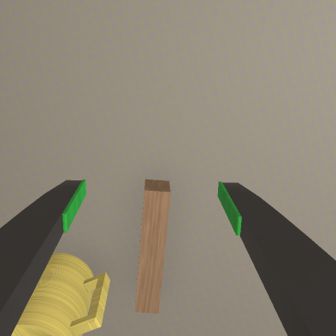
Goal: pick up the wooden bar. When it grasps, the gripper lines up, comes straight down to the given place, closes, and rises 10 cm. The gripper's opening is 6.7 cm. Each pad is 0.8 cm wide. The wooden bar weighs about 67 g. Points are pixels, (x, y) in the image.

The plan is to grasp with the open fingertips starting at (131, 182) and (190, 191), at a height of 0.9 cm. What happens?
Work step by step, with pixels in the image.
Way in: clear.
The fingers overlap it by 1.6 cm from their tips.
Width at the pads: 2.7 cm
Once gripped, the pads press on it head-on.
Weight: about 67 g
Center of mass: (151, 246), 7.6 cm horizontally from the middle of where it's gripped
The pads can hold that.
Answer: It's held firmly, and lifts cleanly.
